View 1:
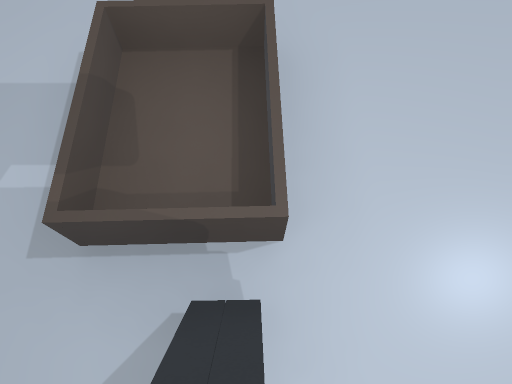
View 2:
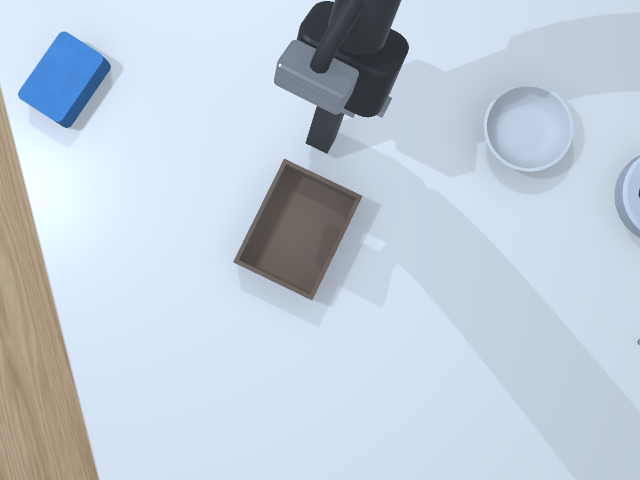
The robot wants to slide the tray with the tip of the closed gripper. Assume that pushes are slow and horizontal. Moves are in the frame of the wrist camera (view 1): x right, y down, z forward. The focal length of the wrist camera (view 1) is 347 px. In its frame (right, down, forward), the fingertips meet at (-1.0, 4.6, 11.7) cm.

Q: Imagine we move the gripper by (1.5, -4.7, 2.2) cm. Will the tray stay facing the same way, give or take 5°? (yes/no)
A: no
